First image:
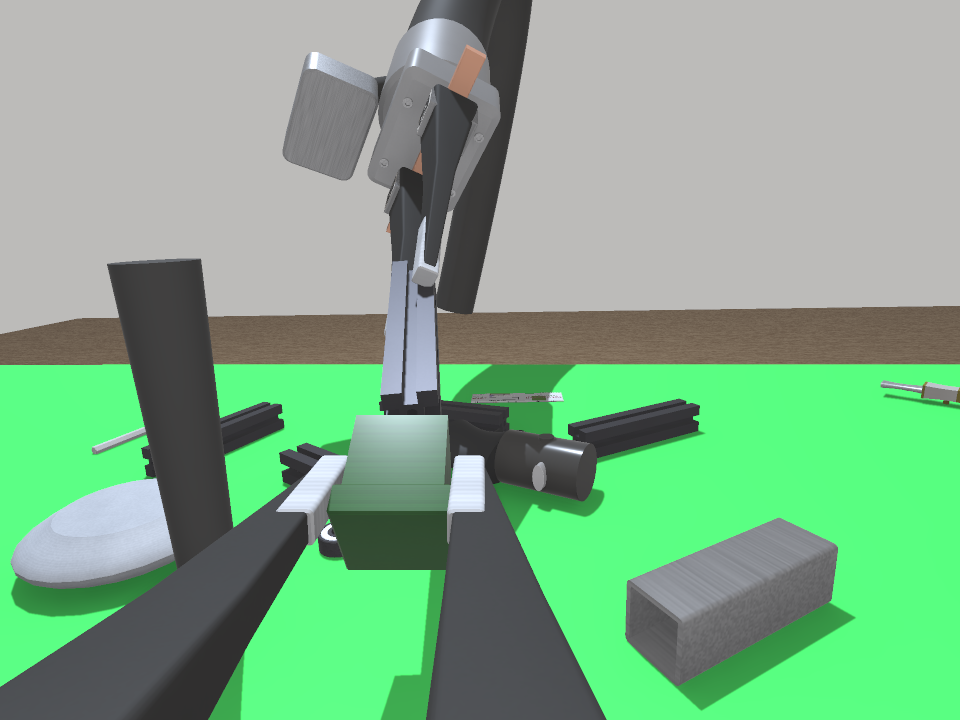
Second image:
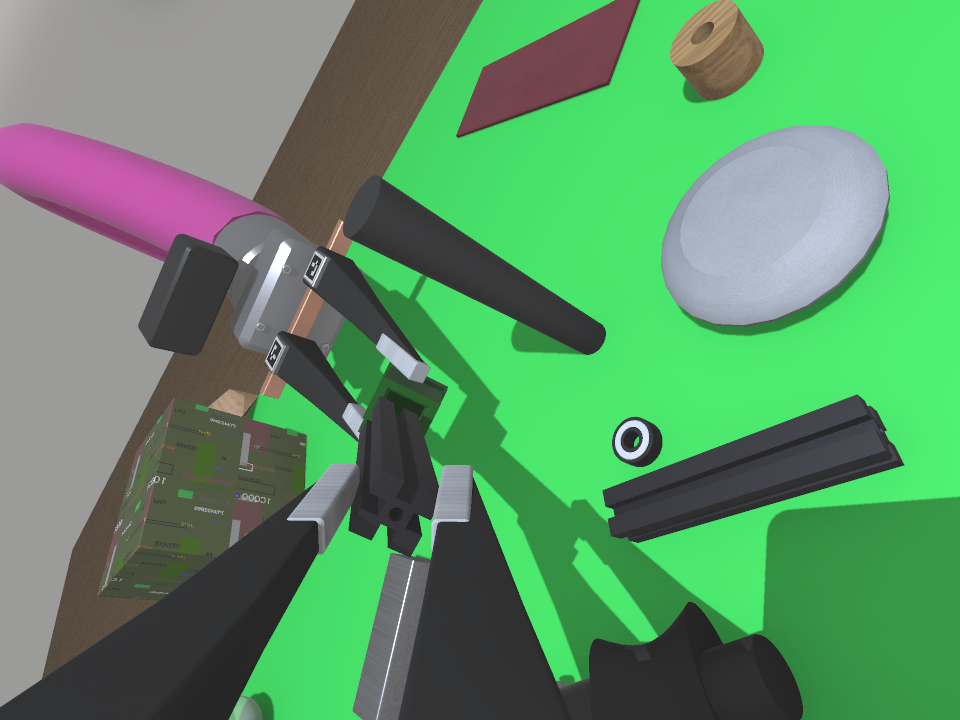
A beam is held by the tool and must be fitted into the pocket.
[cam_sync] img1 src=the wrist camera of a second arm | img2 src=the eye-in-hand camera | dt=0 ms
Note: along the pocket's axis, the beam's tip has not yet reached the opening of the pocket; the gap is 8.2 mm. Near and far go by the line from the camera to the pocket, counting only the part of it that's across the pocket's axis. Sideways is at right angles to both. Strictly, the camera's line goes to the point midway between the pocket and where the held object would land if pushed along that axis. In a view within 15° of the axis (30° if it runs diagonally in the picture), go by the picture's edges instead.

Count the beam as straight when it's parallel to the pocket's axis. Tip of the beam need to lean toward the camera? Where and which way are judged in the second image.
Yes
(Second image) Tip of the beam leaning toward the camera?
No
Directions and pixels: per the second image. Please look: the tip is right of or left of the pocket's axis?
left
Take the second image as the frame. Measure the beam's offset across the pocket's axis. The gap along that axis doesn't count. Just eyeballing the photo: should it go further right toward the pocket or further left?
It should go further right.
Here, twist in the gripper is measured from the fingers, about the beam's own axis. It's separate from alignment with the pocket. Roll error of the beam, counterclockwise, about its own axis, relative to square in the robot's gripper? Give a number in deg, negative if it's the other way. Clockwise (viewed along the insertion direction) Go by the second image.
-29
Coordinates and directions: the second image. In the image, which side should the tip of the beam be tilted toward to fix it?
Right
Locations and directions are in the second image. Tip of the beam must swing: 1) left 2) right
2
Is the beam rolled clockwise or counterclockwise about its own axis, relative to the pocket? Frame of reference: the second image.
clockwise
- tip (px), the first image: (412, 413)
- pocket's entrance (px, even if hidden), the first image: (406, 443)
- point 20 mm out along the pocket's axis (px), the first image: (413, 388)
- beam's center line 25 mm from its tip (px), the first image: (413, 359)
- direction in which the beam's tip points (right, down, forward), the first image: [0.08, 0.59, -0.80]
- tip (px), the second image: (388, 423)
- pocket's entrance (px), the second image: (399, 418)
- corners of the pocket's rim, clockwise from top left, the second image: (389, 390), (427, 408), (409, 445), (371, 427)
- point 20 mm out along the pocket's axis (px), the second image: (392, 434)
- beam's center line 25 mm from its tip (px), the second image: (390, 443)
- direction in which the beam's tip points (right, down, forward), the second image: [-0.18, -0.14, 0.97]
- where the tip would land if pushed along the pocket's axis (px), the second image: (391, 417)
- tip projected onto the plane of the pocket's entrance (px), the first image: (409, 437)
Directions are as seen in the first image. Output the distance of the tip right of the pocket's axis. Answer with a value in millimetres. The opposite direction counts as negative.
0.6
